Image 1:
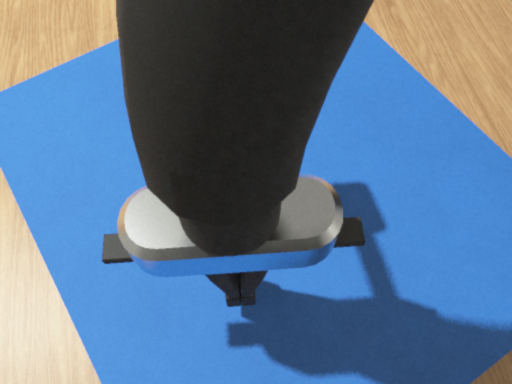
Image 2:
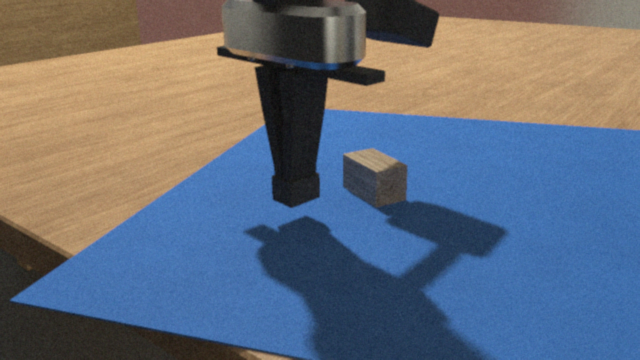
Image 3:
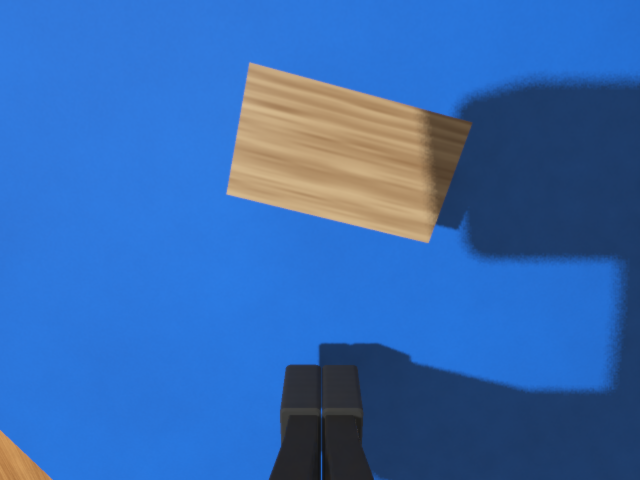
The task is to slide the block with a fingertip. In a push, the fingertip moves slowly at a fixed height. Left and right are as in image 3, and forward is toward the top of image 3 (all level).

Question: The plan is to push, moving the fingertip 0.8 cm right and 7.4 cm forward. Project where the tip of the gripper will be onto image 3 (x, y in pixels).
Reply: (361, 117)

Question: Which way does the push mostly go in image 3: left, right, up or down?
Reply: up

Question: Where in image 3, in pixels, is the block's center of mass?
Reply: (342, 151)

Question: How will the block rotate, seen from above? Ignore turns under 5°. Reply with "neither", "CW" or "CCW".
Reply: CCW

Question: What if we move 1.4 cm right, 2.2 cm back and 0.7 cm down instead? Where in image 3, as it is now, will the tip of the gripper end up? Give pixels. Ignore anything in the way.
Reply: (365, 442)
